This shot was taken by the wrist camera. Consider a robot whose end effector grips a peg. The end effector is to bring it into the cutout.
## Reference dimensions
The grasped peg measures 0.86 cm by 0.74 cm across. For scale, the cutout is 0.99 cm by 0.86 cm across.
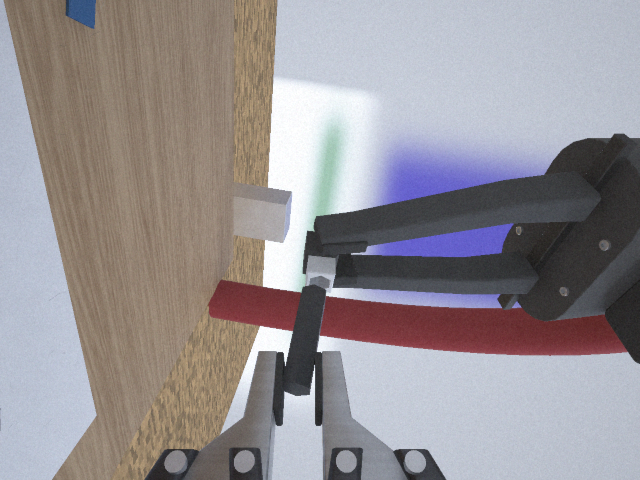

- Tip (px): (314, 292)
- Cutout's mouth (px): (319, 283)
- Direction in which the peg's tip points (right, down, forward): [0.15, -0.73, 0.67]
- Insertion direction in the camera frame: [0.03, -0.71, 0.70]

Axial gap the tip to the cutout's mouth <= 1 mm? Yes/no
No
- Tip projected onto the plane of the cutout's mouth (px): (317, 225)

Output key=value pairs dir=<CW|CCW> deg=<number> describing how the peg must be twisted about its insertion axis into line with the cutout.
dir=CW deg=6

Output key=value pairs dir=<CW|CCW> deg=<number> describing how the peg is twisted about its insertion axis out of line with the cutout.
dir=CCW deg=6

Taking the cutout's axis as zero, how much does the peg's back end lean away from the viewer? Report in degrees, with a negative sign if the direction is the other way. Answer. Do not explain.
2

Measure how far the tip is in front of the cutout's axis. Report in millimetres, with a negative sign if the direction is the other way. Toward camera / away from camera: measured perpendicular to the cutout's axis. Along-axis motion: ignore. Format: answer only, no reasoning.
33.4

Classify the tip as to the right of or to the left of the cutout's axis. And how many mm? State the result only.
1.8 mm left

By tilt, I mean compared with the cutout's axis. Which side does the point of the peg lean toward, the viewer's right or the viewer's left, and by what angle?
The viewer's right, 7°

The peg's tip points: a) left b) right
b
